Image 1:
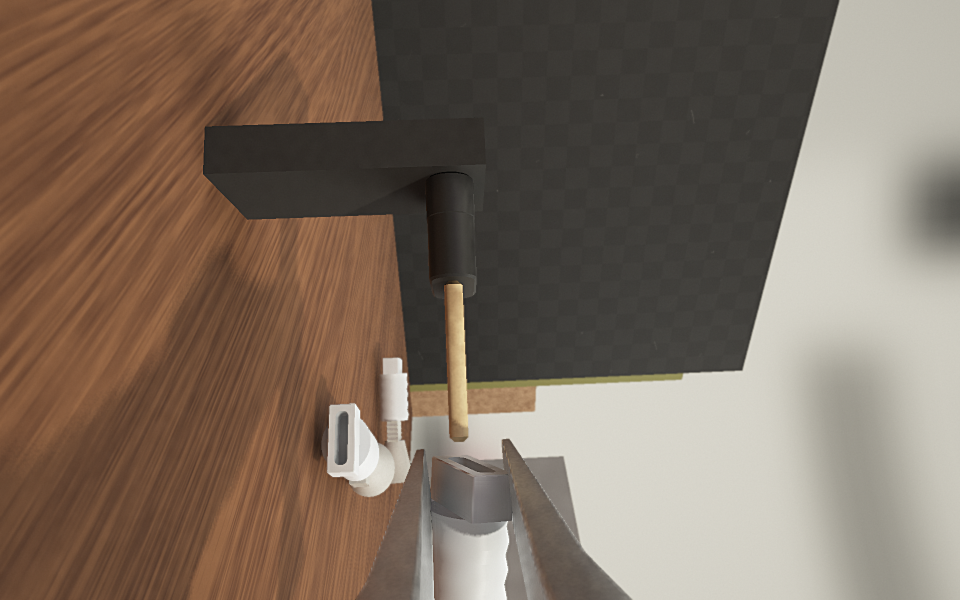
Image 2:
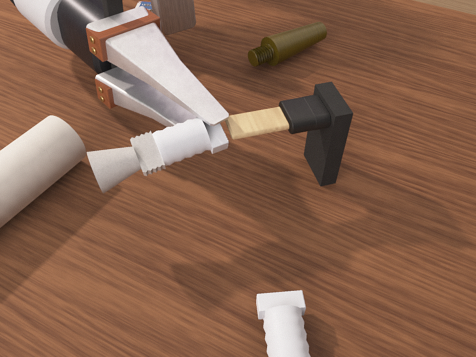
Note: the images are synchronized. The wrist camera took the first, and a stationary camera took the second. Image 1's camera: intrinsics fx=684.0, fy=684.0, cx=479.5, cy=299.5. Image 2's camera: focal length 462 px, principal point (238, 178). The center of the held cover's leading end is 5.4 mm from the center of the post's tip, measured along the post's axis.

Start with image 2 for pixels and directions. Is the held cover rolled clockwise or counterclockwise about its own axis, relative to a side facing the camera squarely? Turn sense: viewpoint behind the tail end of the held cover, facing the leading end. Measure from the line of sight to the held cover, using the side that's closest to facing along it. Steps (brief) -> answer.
Across its leading end, its midline runs from (211, 109) to (228, 145)
Square to the camera, that would run from (212, 107) to (227, 147)
So it's rolled about 21° counterclockwise
=> counterclockwise
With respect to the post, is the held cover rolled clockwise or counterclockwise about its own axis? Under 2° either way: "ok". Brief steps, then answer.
Across its leading end, its midline runs from (211, 109) to (228, 145)
Matched to the post, that would run from (212, 114) to (228, 140)
So it's rolled about 24° clockwise
=> clockwise
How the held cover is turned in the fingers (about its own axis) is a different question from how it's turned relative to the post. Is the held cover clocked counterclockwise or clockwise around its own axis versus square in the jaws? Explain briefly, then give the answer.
Across its leading end, its midline runs from (211, 109) to (228, 145)
Square in the fingers, that would run from (212, 114) to (228, 140)
So it's rolled about 23° clockwise
=> clockwise
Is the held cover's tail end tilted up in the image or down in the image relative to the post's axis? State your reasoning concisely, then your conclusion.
Leading end at (220, 127)
50 mm back along its center line: (143, 155)
If it were straight, that would be at (139, 142)
The difference has a component of 13.7 px down in the image
At about 1.68 px/mm, that's 13.7 / 1.68 = 8.2 mm
Its tail end leans asin(8.2 / 50) = 9° that way, so its leading end points up in the image
=> down
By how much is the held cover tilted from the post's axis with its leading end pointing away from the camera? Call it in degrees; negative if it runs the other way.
3
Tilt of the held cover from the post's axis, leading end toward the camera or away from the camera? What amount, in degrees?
3° away
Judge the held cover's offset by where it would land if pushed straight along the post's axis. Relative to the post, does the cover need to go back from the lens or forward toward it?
Back from the lens, 2.2 mm.
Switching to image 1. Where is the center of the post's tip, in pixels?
(459, 441)
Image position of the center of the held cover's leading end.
(470, 464)
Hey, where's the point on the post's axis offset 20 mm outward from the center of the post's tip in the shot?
(462, 528)
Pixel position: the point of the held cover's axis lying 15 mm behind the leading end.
(467, 528)
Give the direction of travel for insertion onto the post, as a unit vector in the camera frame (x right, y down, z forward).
[-0.04, -0.98, 0.20]
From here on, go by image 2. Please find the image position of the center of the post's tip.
(228, 128)
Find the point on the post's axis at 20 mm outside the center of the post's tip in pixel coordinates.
(197, 133)
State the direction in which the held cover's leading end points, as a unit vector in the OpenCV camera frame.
[0.91, -0.36, 0.21]
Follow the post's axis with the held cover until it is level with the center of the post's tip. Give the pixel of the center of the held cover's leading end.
(228, 125)
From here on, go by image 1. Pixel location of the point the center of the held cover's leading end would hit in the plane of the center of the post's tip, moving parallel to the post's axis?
(469, 441)
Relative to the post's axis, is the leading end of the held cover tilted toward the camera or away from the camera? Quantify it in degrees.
8° toward
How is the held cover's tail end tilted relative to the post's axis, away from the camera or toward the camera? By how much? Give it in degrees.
8° away
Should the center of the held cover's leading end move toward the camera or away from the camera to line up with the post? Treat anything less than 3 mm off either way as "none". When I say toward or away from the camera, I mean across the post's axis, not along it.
none
